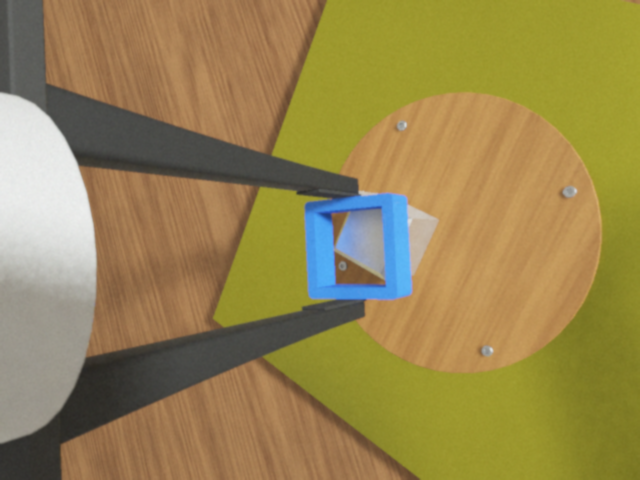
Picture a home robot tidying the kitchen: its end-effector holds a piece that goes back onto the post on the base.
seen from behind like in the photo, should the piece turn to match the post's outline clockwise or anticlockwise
clockwise
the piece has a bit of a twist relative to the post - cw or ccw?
ccw
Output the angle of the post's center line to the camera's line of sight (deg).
28°
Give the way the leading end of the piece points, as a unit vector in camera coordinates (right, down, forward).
[0.54, -0.01, 0.84]
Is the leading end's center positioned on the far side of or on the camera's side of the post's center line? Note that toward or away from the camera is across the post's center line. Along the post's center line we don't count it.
far side
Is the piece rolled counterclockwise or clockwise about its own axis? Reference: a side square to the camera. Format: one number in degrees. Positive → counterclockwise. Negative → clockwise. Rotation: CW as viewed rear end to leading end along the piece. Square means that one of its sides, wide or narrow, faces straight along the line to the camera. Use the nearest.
0
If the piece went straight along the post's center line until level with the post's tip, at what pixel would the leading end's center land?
(366, 247)
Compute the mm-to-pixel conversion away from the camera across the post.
2.3
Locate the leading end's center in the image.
(365, 247)
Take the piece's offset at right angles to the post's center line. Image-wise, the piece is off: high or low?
Low
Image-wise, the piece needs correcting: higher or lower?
Higher
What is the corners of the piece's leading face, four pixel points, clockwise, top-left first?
(322, 203), (407, 194), (412, 295), (326, 295)
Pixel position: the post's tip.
(368, 234)
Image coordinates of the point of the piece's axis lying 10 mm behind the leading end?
(352, 248)
